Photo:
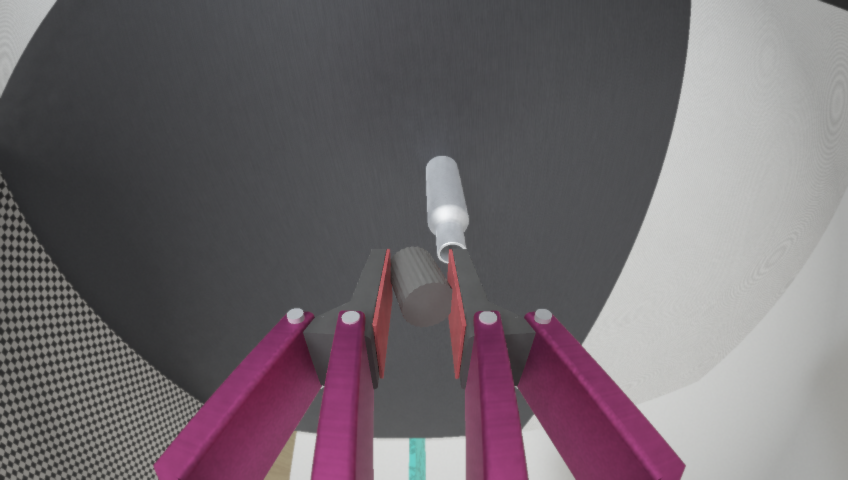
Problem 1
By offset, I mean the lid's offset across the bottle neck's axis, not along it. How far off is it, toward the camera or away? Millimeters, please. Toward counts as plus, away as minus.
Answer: +1.6 mm
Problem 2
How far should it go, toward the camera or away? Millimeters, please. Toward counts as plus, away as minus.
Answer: -1.6 mm
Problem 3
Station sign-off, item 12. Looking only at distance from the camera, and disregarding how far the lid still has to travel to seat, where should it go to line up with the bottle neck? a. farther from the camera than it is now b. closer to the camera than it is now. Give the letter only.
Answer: a
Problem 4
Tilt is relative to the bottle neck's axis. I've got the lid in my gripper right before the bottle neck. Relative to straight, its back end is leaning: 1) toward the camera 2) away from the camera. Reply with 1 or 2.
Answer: 1
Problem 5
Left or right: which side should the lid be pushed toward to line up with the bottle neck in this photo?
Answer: right
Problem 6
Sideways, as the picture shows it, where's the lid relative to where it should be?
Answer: Too far left
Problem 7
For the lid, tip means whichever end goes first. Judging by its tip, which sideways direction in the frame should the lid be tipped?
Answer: Right
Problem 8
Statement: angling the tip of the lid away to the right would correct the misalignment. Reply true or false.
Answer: true
